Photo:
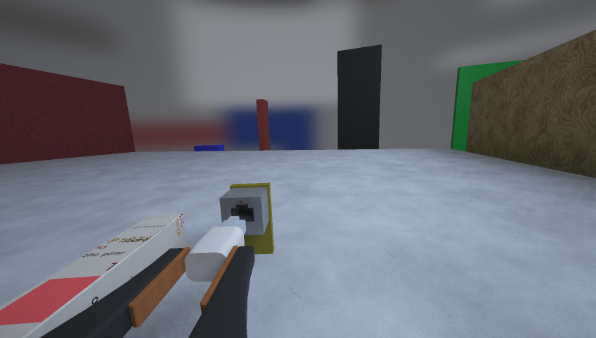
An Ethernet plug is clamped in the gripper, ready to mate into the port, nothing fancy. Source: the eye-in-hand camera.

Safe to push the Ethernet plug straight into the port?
Yes. It's lined up and straight, so guide it straight in.

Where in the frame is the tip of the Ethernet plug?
(235, 225)

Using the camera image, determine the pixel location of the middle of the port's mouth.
(242, 214)

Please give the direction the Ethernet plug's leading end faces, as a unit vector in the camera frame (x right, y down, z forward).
[0.01, -0.18, 0.98]

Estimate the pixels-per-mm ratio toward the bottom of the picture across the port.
1.5

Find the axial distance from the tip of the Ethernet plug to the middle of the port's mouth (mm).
15.0 mm

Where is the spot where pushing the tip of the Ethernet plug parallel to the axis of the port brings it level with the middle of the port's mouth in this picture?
(242, 214)
